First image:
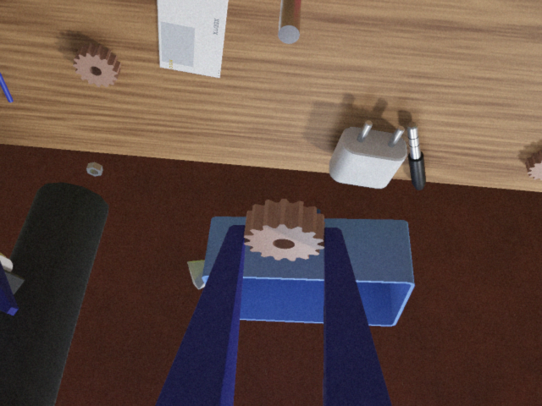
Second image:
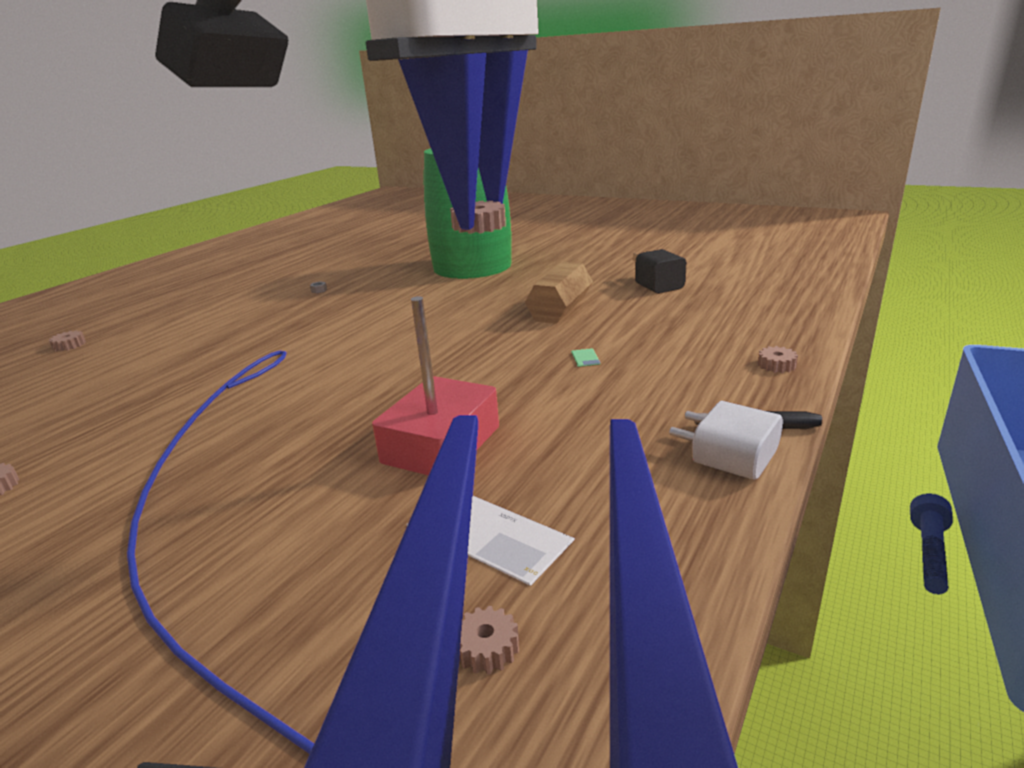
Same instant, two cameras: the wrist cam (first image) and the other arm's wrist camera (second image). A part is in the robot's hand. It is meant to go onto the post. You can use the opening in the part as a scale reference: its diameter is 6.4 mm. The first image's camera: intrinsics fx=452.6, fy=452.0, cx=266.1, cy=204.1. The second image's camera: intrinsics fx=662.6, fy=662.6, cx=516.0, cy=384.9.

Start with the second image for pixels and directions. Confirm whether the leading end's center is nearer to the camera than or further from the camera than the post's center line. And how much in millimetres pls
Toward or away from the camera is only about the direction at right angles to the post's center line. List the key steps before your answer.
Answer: The second image: leading end at (479, 226), post at (416, 298)
The first image: leading end at (285, 219), post at (288, 34)
Let g be the gap along the axis, d the offset away from the second image's camera, and s the offset to the right in the second image
s ≈ 31.4 mm
In the second image it looks 27.5 mm out along the axis: 0.95 g + 0.32 d - 0.02 s = 27.5
In the first image it looks 3.0 mm across the axis (right is positive): 0.82 d + 0.58 s = 3.0
Solving: g = 35.9 mm, d = -18.6 mm
So: Nearer, 18.6 mm

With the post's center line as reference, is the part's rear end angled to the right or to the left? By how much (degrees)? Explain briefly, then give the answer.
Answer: Leading end at (479, 226)
10 mm back along its center line: (477, 202)
If it were straight, that would be at (477, 202)
The difference has a component of 0.2 px to the right
At about 2.37 px/mm, that's 0.2 / 2.37 = 0.1 mm
Its rear end leans asin(0.1 / 10) = 1° that way, so its leading end points to the left
So: Right, 1°

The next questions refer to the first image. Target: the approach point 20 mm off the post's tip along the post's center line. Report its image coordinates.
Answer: (284, 87)

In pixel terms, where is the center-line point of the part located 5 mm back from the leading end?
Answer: (284, 234)

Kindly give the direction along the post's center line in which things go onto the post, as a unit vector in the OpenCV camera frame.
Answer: [0.07, -0.84, 0.53]

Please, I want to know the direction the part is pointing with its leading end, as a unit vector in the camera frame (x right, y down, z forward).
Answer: [0.09, -0.85, 0.51]

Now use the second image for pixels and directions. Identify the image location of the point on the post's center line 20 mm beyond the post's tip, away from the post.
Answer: (411, 257)

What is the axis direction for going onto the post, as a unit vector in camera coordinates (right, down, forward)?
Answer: [0.06, 0.89, 0.46]

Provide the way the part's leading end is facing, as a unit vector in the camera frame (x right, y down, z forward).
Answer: [0.05, 0.88, 0.48]

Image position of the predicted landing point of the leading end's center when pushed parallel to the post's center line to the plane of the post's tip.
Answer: (486, 305)

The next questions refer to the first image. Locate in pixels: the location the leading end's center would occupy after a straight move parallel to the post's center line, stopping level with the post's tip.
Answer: (290, 127)

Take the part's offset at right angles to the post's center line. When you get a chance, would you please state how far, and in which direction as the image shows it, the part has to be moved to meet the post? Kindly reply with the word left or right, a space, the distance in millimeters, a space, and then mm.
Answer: left 2.4 mm

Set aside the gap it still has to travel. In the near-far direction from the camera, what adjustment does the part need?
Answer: Move it nearer the camera.

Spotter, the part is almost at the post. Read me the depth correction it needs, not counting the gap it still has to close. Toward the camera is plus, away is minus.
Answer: +36.4 mm
